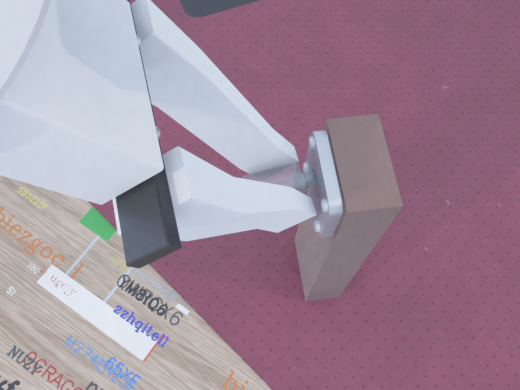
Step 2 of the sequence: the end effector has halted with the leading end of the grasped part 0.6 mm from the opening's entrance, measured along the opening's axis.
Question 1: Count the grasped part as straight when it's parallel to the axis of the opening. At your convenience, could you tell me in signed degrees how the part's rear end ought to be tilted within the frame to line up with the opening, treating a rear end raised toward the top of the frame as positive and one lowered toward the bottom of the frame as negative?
+8.2°

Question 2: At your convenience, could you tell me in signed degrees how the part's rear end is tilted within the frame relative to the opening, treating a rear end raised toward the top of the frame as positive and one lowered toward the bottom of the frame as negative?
-8.2°

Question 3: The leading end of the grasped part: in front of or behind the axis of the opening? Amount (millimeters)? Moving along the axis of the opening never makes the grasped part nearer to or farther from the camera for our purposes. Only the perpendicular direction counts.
Unclear from this view: somewhere between 13 mm in front and 2 mm in front. I'd look again from closer, or from another side.
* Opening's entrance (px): (314, 177)
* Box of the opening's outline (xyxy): [312, 168, 316, 186]
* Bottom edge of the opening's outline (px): (315, 186)
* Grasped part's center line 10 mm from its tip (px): (293, 183)
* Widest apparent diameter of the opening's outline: 18 px
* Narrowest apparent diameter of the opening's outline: 3 px
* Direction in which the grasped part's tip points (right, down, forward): [0.97, -0.25, 0.05]
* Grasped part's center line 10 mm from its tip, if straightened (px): (293, 180)
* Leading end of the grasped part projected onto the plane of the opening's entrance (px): (315, 178)
